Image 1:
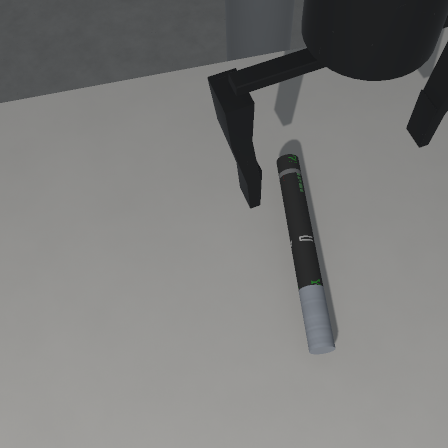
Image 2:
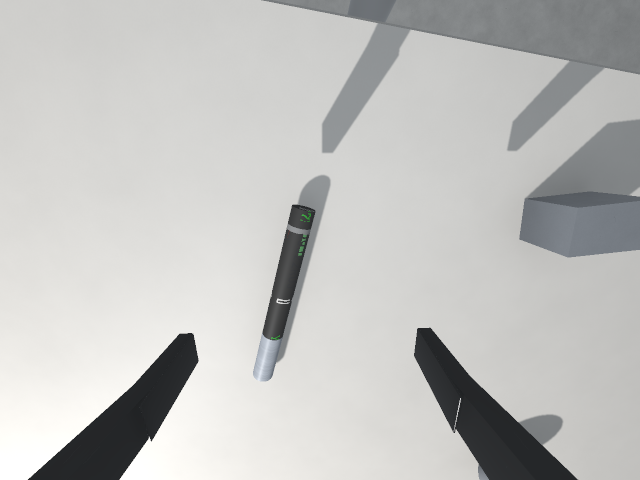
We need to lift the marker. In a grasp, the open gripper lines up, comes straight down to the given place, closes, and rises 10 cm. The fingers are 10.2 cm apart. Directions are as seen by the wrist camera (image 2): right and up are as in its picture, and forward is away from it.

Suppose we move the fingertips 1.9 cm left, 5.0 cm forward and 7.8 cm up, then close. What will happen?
A finger catches its edge, and pushes it aside.
